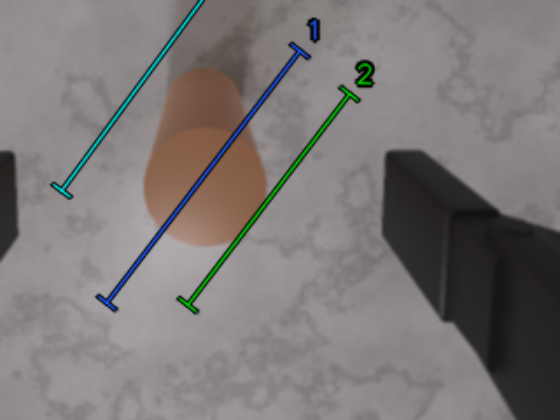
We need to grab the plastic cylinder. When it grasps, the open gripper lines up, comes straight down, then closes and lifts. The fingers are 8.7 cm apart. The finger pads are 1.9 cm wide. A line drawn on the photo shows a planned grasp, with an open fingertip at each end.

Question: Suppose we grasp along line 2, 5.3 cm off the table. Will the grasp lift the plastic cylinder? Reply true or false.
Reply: false
